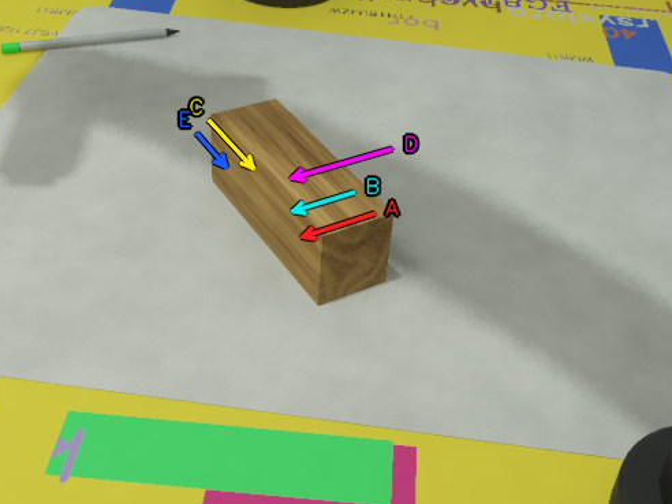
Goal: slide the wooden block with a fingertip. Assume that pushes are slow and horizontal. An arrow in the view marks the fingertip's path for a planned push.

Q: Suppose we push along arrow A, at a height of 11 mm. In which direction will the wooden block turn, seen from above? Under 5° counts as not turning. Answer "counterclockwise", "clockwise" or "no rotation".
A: clockwise

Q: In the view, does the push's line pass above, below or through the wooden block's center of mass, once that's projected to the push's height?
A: Below it

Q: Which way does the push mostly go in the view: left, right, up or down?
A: left

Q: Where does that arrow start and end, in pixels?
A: From (374, 213) to (302, 236)
